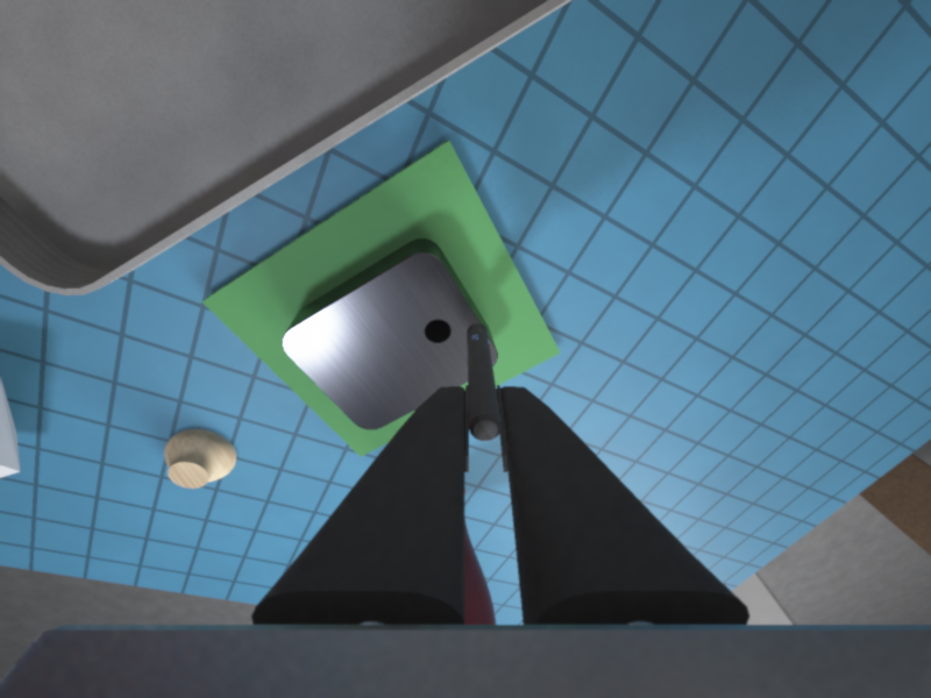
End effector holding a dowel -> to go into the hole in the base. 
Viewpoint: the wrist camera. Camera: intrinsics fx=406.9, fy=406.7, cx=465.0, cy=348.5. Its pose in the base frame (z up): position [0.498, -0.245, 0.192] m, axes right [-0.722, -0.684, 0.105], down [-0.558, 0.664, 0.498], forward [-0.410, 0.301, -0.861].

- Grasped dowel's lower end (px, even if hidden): (477, 331)
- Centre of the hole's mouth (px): (437, 331)
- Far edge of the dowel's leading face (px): (478, 338)
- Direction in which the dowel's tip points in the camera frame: [-0.01, -0.42, 0.91]
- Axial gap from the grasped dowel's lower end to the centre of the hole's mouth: 4.5 mm
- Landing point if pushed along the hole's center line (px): (475, 326)

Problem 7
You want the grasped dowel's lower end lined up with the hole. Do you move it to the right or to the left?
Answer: Left

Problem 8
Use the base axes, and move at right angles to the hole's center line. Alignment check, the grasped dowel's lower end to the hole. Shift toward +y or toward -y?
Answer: +y

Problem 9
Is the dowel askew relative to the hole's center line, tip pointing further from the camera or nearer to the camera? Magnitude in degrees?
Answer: 6 degrees further

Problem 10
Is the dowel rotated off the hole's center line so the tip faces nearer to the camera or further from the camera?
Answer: Further

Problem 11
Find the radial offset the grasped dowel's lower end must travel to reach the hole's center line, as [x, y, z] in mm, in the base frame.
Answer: [10.6, 11.8, 0.0]

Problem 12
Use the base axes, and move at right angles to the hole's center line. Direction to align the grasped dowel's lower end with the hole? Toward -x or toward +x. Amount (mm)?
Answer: 10.6 mm +x

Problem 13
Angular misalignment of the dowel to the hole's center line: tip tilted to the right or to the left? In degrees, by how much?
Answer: 5 degrees right

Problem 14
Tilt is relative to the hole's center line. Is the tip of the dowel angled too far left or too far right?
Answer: Too far right

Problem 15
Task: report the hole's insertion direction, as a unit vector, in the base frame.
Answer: [0.00, 0.00, -1.00]
